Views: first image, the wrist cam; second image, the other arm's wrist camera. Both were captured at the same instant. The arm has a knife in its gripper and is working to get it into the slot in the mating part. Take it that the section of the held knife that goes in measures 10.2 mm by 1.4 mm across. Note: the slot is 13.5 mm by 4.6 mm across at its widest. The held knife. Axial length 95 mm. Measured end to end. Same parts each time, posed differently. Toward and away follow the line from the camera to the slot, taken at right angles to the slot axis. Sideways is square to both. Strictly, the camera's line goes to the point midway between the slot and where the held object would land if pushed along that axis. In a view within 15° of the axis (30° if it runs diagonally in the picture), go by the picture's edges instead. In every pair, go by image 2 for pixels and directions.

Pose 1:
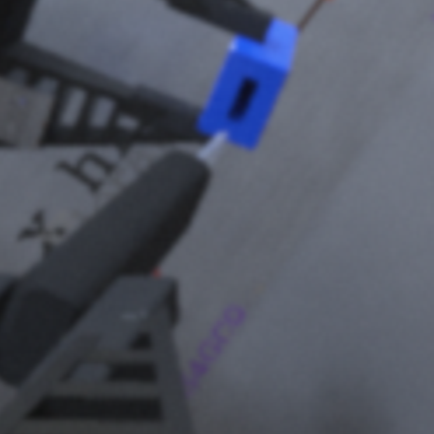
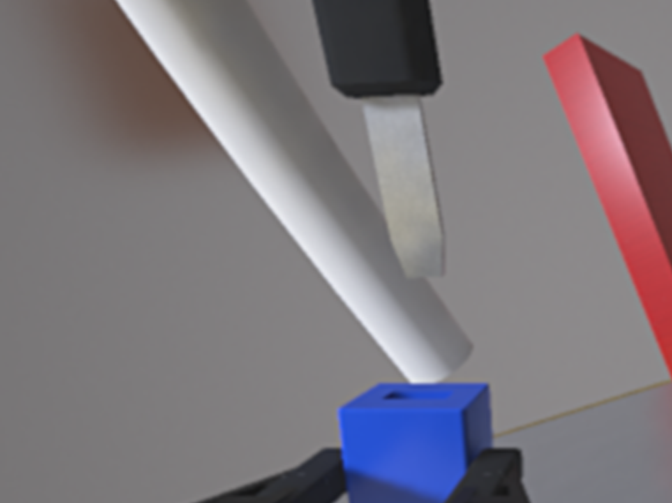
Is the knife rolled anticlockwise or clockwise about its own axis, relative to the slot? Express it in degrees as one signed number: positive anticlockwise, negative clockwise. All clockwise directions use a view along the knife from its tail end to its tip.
-1
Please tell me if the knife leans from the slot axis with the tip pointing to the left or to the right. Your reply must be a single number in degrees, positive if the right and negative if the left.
6
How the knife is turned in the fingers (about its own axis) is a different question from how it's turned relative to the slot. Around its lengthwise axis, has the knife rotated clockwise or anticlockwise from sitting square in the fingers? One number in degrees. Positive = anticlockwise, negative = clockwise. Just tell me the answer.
-24
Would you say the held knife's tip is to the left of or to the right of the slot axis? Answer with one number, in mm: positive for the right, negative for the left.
3.2
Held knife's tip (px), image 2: [425, 276]
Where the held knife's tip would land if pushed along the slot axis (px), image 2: [435, 396]

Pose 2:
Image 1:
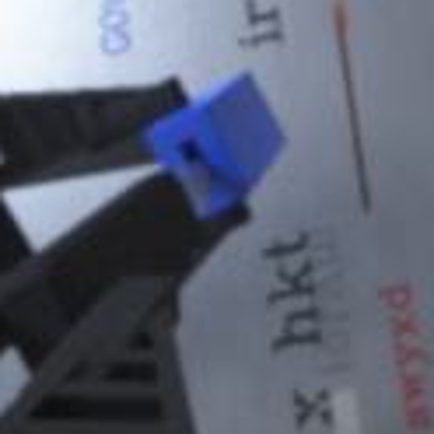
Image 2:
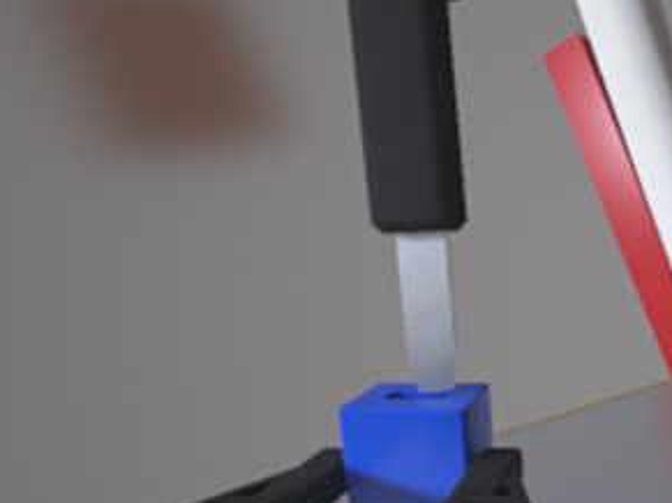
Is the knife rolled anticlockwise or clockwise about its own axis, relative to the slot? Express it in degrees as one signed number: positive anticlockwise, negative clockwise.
-1
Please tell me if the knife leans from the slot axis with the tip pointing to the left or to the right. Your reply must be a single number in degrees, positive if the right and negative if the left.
1
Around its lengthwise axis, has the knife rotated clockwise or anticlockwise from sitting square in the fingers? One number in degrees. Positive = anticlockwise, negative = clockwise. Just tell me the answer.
27
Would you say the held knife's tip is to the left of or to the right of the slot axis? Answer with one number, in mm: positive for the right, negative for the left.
3.6
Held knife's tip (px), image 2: [436, 391]
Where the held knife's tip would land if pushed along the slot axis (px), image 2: [436, 393]
